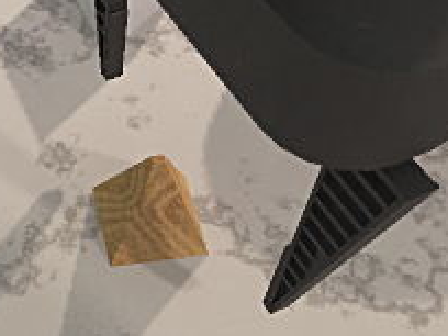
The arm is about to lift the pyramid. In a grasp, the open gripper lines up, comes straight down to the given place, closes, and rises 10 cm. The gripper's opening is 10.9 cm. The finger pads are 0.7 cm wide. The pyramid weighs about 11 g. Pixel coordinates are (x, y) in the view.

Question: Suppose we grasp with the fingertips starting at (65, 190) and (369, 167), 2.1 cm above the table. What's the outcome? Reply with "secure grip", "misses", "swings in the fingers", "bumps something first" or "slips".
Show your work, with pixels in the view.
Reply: Way in: clear.
The fingers overlap it by 1.4 cm from their tips.
Width at the pads: 1.6 cm
Once gripped, the pads press on it about 25° from head-on.
Weight: about 11 g
Center of mass: (151, 204), 0.1 cm horizontally from the middle of where it's gripped
The pads can hold that.
Answer: secure grip
